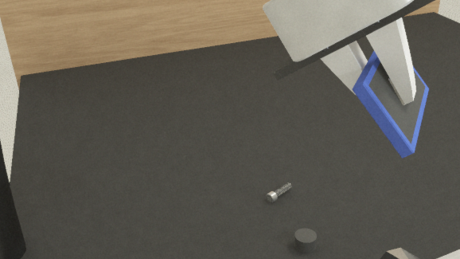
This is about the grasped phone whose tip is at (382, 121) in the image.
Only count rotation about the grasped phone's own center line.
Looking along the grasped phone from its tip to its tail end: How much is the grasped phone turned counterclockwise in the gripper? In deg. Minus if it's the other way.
6
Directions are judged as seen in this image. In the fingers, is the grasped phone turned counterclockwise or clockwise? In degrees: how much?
counterclockwise, 6°
